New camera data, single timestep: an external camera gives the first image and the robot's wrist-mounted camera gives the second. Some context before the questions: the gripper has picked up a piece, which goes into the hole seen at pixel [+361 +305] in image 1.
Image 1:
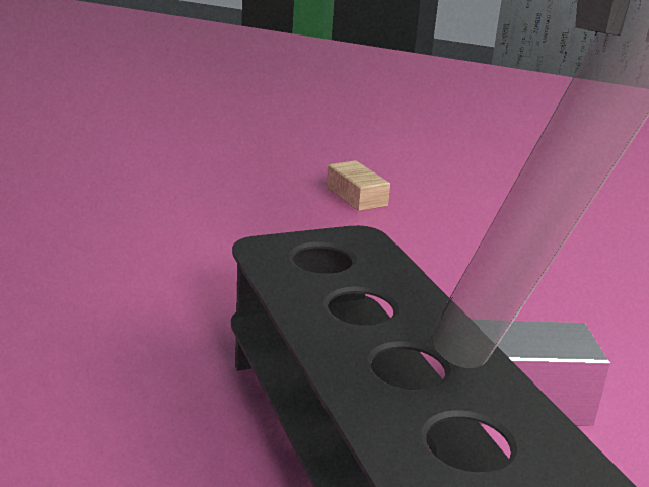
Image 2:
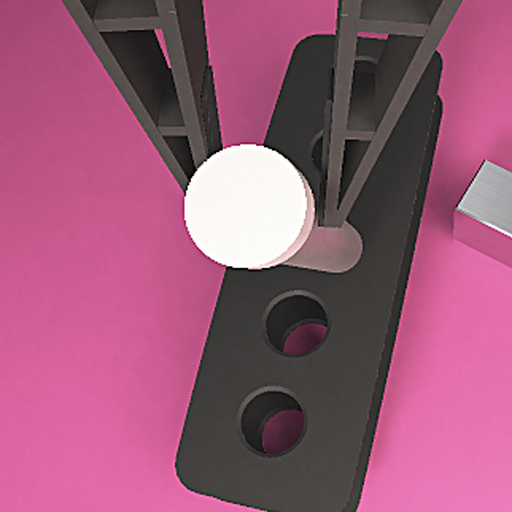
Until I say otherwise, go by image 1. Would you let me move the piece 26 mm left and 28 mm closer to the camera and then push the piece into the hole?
No. That move goes the wrong way. Swing the piece's rear end 14 degrees left and 16 degrees farther from the camera, pivoting on its bottom. Shift the piece 26 mm left and 28 mm farther from the camera. Then push it straight in.
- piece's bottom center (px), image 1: (459,345)
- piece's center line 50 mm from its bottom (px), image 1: (552,191)
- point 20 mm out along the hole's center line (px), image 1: (367,240)
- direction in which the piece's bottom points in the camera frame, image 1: [-0.26, 0.69, 0.68]
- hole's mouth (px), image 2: (339,151)
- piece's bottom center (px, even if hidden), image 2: (336,247)
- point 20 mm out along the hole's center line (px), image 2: (331,115)
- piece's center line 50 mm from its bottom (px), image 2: (308,234)
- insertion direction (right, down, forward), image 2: [0.14, 0.17, 0.97]
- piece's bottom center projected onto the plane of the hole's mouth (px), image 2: (340,259)
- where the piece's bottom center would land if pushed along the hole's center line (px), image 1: (453,376)
